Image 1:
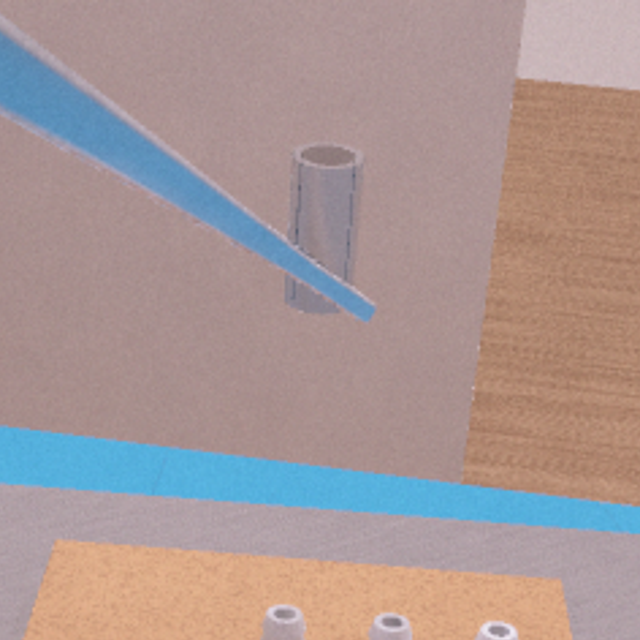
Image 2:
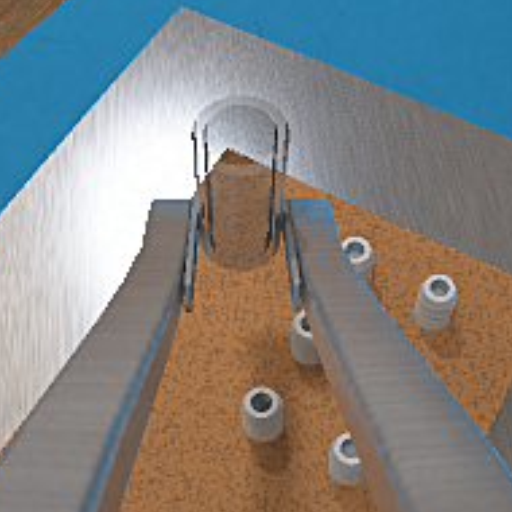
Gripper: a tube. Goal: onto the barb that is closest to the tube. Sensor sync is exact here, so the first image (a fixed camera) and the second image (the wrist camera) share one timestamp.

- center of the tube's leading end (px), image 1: [318, 300]
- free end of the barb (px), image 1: [284, 613]
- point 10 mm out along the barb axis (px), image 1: [288, 570]
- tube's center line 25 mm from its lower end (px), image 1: [327, 167]
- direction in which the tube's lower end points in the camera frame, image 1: [-0.05, 0.80, 0.60]
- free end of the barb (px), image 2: [261, 402]
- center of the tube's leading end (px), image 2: [240, 235]
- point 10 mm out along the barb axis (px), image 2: [259, 385]
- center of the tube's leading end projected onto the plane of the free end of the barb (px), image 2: [257, 391]
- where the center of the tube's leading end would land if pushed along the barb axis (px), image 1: [293, 609]
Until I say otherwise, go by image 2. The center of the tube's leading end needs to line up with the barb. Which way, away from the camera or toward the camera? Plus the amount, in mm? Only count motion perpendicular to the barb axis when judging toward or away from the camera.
toward, 2.5 mm
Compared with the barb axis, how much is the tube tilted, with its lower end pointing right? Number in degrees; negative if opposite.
-3
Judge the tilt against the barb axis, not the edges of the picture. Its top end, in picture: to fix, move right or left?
left
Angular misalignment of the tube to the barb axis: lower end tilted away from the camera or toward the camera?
away
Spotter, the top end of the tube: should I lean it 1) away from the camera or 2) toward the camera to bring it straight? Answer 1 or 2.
1
